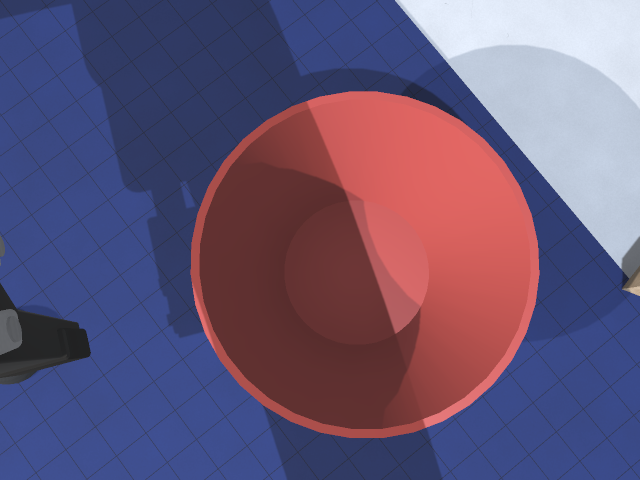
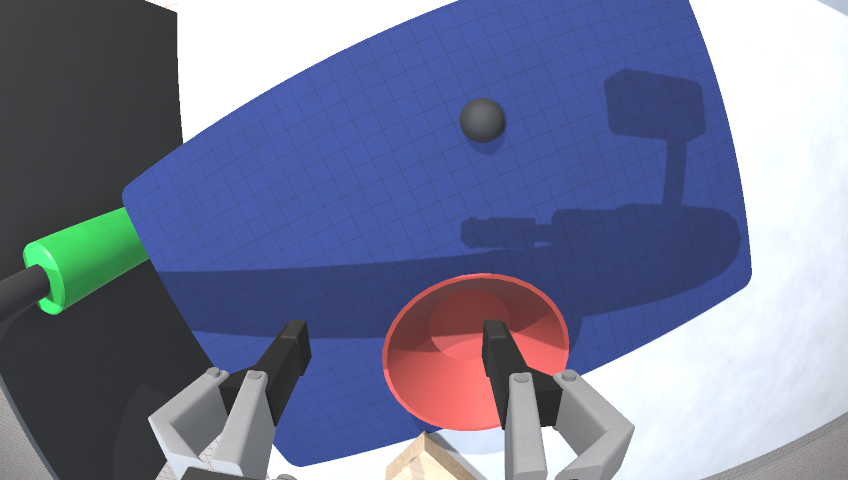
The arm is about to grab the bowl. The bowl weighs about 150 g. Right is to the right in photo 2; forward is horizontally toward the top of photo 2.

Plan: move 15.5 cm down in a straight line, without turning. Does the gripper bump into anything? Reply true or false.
false
